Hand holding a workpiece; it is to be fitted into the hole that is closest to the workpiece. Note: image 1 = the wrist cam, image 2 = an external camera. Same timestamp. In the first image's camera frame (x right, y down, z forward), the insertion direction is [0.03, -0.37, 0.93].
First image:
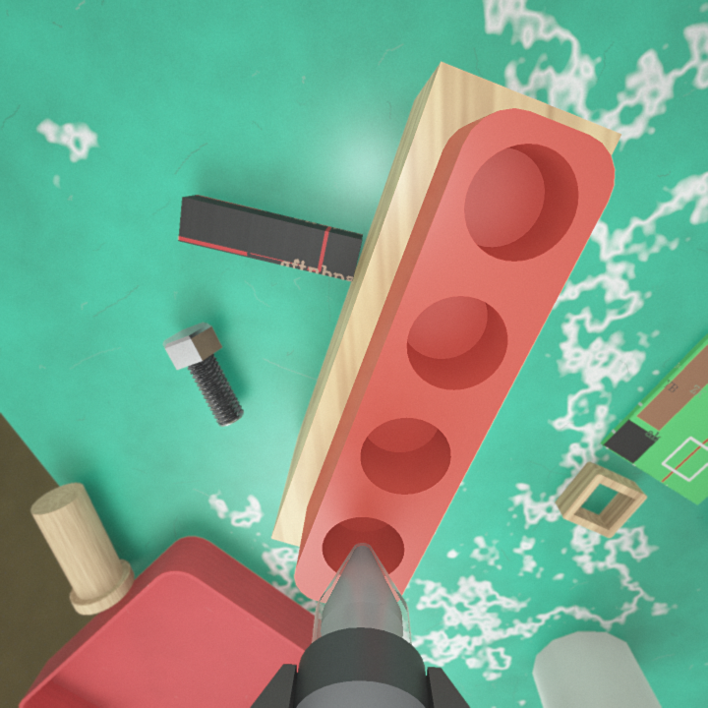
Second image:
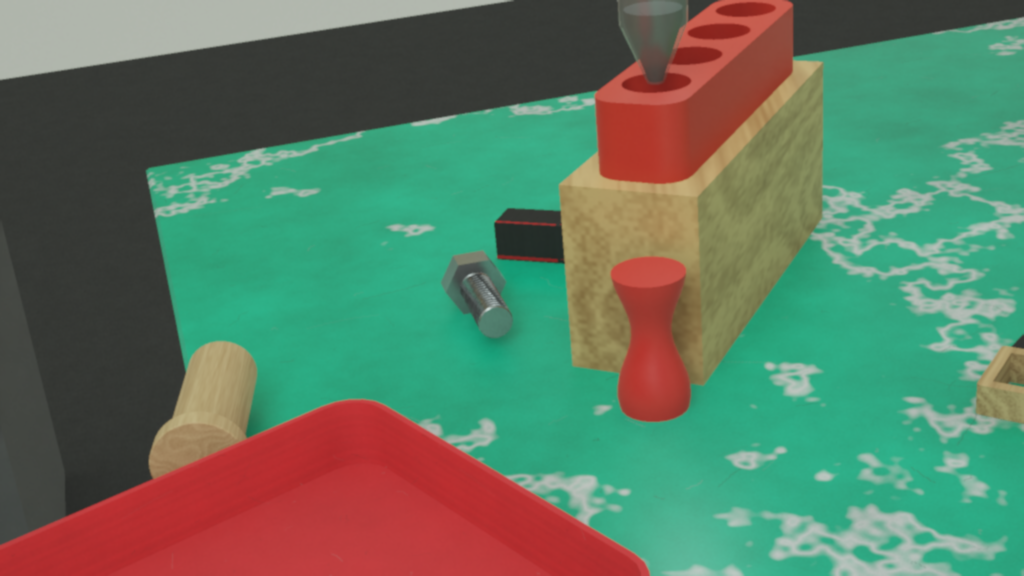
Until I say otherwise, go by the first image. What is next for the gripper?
It's lined up and straight, so push it straight in.
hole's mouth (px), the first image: (363, 550)
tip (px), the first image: (362, 550)
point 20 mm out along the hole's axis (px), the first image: (362, 600)
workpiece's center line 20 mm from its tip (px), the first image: (362, 601)
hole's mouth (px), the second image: (656, 82)
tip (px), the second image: (655, 82)
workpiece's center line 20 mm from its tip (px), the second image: (653, 33)
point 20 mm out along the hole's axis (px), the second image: (654, 33)
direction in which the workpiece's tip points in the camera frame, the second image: [0.08, 0.91, 0.41]
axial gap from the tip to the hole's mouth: 0 mm
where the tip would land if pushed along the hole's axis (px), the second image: (655, 82)
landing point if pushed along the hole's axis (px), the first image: (362, 550)
